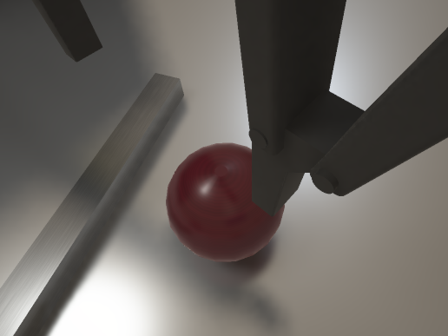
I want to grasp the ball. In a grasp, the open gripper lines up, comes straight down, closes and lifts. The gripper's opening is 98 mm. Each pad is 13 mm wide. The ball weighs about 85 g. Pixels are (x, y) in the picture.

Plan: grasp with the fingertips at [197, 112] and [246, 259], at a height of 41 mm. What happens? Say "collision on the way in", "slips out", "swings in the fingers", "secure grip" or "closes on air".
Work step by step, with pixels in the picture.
Way in: clear.
The fingers overlap it by 24 mm from their tips.
Width at the pads: 61 mm
Once gripped, the pads press on it about 10° from head-on.
Weight: about 85 g
Center of mass: [226, 201], 0 mm horizontally from the middle of where it's gripped
The pads can hold that.
Answer: secure grip
